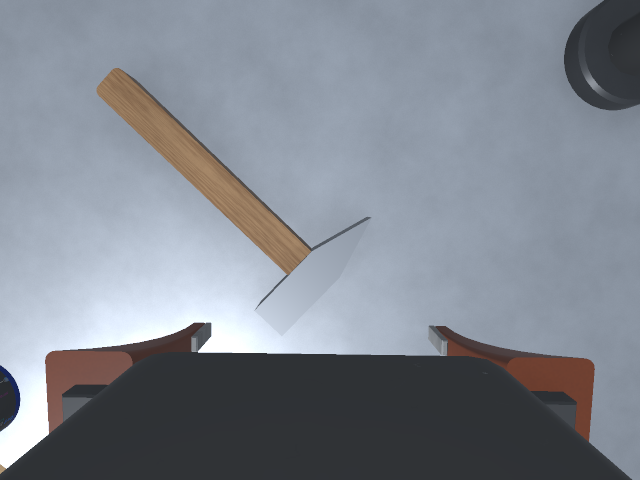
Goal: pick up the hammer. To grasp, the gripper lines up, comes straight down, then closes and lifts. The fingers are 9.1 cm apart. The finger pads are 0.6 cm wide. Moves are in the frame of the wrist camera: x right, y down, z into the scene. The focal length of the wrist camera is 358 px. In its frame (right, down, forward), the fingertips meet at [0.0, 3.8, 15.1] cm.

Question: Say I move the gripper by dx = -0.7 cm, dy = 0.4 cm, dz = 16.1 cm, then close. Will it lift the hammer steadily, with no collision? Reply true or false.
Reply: false

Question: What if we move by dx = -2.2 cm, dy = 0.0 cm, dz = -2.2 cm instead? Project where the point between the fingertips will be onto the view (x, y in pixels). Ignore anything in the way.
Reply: [258, 346]

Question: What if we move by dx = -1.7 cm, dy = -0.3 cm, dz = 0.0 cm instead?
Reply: [278, 322]

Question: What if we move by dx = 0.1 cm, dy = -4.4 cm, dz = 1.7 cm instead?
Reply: [322, 228]

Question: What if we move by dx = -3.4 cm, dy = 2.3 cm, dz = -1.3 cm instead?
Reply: [230, 400]

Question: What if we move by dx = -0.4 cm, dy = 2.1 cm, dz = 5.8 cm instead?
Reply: [313, 341]

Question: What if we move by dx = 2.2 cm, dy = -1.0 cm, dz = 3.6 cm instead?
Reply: [361, 294]

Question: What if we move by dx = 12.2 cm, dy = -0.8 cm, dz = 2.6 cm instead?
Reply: [567, 300]

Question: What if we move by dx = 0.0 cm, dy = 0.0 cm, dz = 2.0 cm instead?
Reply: [318, 320]
